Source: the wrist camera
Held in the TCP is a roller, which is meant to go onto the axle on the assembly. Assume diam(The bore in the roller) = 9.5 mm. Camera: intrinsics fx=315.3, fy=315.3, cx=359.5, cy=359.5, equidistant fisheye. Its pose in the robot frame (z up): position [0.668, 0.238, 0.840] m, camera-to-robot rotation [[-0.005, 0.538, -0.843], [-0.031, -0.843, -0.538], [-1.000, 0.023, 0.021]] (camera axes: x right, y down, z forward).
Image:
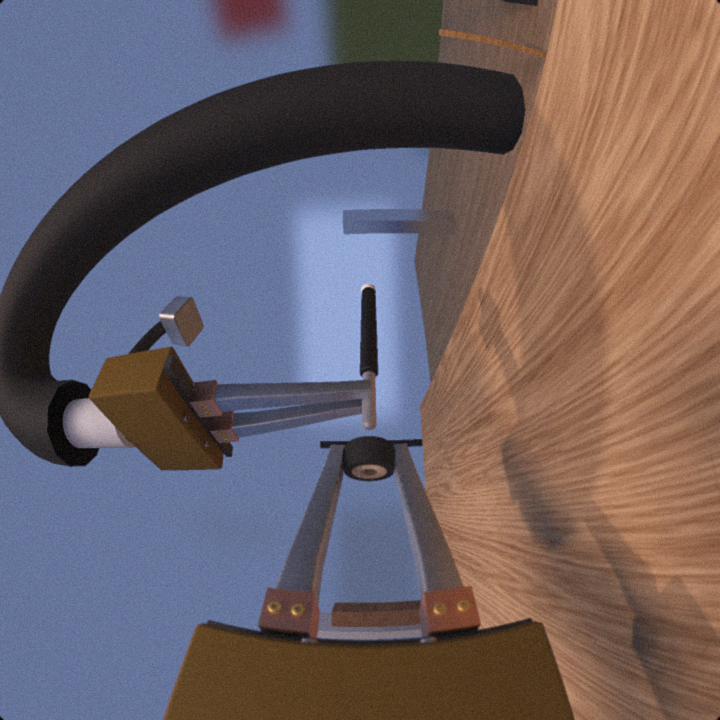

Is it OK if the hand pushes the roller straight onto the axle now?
Yes. It's lined up and straight, so push it straight on.

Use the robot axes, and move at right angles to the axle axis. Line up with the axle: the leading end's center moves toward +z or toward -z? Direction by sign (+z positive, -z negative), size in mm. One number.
0.0

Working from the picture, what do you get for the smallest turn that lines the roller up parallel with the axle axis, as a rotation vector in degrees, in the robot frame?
[0, 0, 0]

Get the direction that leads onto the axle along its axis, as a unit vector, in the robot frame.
[-0.97, 0.24, -0.02]

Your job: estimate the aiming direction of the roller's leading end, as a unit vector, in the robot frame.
[-0.97, 0.24, -0.02]

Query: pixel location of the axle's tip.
[369, 428]

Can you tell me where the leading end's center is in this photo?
[369, 447]

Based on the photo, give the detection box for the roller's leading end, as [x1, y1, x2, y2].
[344, 435, 393, 457]

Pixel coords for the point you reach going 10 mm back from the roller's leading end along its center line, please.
[369, 462]

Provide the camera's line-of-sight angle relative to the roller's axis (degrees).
62

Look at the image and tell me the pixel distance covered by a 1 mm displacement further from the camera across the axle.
0.8

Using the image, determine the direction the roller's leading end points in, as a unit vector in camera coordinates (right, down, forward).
[0.01, -0.72, 0.69]

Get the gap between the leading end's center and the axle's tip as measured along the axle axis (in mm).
13.2

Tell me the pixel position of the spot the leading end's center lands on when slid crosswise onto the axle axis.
[369, 447]

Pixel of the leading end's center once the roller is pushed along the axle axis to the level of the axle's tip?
[369, 428]

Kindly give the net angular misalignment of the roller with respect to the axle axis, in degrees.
0
